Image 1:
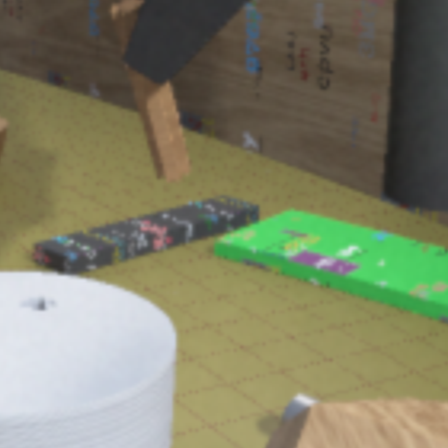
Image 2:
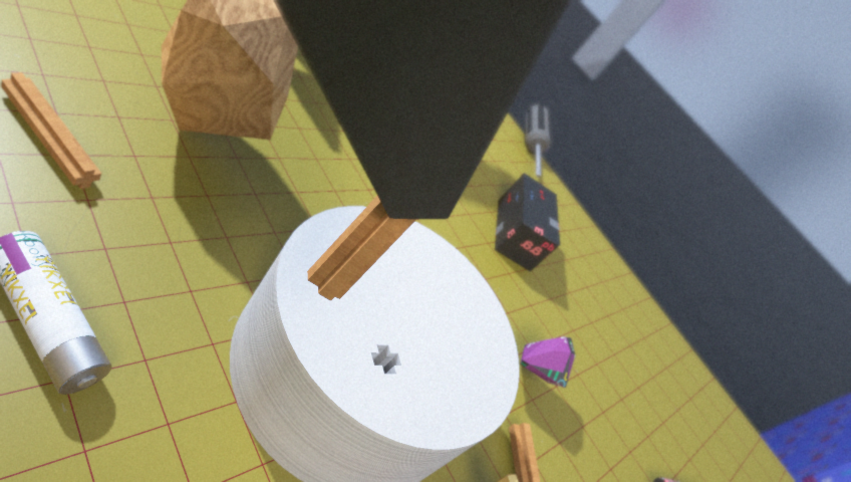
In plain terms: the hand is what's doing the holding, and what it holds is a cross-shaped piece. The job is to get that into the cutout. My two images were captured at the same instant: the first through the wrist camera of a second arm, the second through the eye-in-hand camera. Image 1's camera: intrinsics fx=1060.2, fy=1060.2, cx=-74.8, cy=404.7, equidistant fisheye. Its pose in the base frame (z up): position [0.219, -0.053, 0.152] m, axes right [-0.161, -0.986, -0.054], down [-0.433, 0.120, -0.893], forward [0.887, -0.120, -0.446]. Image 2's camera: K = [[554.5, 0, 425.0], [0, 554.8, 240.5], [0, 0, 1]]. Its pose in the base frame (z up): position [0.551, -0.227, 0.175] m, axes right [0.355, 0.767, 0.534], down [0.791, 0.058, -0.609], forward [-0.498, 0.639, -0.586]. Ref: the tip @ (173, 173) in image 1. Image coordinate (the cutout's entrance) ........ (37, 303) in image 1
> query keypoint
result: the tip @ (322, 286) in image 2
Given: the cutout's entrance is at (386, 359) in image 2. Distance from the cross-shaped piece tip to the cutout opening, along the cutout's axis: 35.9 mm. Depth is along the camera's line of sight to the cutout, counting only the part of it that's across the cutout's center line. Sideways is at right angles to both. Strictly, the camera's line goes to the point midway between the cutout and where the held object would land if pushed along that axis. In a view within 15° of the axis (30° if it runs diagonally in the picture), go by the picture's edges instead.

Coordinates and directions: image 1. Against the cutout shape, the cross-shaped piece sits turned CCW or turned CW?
CW
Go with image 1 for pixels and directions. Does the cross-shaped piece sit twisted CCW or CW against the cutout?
It sits twisted 18° CW.
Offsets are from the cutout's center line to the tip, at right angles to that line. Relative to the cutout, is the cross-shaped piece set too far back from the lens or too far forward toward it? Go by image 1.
Too far back from the lens, 9.3 mm.
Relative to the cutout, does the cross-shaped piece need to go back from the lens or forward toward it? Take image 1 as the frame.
Forward toward the lens, 9.3 mm.
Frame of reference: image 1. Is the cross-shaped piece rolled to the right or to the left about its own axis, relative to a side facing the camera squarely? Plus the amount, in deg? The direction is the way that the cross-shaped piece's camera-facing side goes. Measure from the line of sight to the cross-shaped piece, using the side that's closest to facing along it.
Hard to tell from this view: somewhere between 16° left and 29° right. I'd look again from closer, or from another side.
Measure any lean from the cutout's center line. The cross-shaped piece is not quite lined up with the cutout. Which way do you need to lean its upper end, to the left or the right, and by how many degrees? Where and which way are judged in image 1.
To the right, 14°
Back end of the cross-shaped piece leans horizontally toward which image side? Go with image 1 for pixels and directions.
Left
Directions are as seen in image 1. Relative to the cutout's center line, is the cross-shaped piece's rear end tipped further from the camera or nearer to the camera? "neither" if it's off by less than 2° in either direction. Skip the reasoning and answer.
Nearer
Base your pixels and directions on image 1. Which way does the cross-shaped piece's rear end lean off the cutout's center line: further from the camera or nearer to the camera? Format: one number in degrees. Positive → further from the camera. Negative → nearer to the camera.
-16
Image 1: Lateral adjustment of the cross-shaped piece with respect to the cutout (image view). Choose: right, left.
Left
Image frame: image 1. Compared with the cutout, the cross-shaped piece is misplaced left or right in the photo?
Right
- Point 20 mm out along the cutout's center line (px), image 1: (36, 235)
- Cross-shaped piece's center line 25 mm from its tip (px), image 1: (153, 94)
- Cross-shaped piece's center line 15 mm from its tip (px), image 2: (364, 242)
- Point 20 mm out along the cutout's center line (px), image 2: (420, 326)
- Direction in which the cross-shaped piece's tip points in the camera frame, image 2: [-0.68, 0.69, 0.25]
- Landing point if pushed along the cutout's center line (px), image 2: (266, 360)
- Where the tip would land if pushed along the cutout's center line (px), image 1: (170, 294)
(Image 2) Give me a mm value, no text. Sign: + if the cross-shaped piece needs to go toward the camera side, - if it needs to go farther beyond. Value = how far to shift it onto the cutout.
-29.3
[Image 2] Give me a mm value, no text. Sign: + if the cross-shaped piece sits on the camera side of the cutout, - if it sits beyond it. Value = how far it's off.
29.3
